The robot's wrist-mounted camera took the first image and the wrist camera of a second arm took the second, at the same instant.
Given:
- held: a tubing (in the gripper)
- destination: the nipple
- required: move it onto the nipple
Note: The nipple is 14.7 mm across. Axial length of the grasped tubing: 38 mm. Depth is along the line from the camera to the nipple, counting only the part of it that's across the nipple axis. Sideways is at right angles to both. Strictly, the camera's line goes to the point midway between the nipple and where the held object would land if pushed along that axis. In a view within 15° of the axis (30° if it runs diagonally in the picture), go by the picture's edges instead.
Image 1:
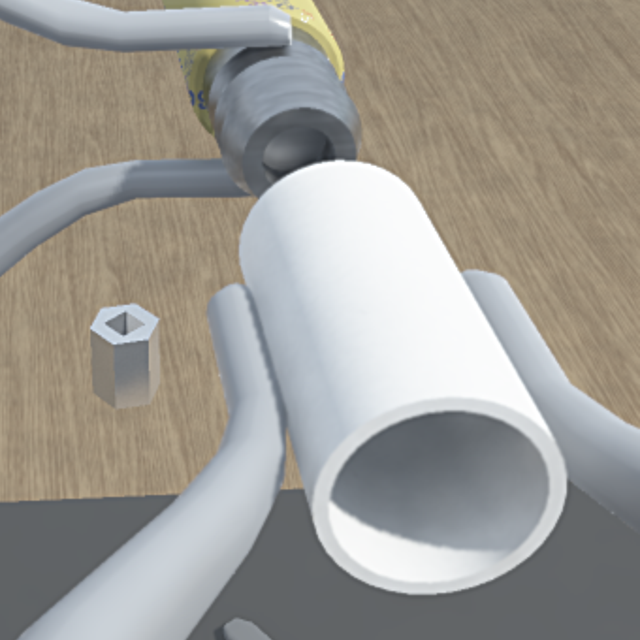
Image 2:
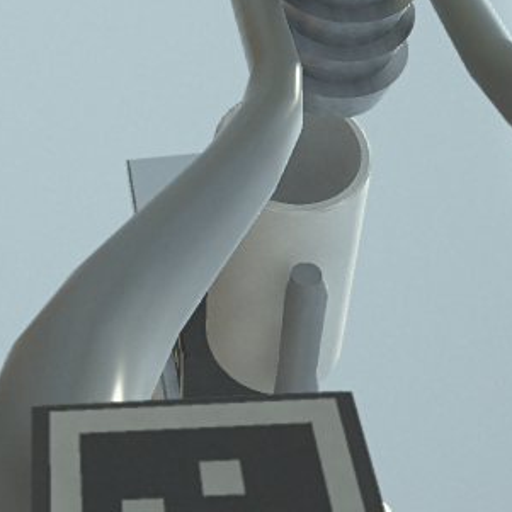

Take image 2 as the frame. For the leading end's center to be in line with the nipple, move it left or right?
Right
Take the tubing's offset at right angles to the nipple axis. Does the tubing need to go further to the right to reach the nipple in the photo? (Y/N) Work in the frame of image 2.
Y
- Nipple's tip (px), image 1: (299, 160)
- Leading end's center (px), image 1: (331, 243)
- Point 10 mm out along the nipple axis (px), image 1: (317, 204)
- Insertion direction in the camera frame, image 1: [0.04, -0.47, 0.88]
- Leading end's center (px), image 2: (291, 148)
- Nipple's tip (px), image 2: (329, 75)
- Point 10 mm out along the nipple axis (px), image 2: (321, 137)
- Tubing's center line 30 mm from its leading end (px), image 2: (276, 298)
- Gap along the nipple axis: 12.6 mm
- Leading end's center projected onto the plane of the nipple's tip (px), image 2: (299, 72)
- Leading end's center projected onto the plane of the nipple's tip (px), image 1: (307, 185)
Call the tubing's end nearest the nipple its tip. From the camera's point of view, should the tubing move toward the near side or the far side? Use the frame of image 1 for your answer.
Toward the near side.
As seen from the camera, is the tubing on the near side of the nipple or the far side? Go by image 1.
far
